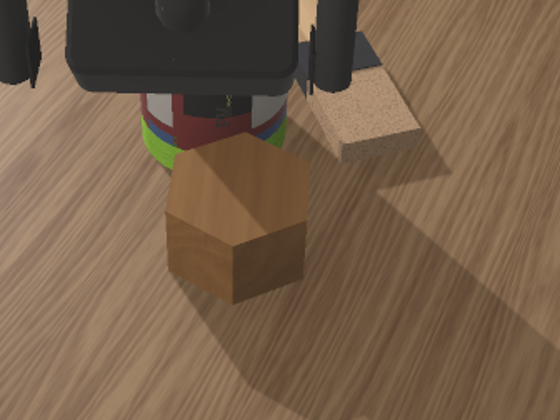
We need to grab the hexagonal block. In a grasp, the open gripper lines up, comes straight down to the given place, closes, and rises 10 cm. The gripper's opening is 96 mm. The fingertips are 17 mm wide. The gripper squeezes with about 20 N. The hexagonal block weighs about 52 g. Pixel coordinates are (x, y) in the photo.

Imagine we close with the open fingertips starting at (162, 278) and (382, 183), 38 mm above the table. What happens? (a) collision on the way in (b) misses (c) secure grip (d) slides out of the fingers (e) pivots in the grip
b
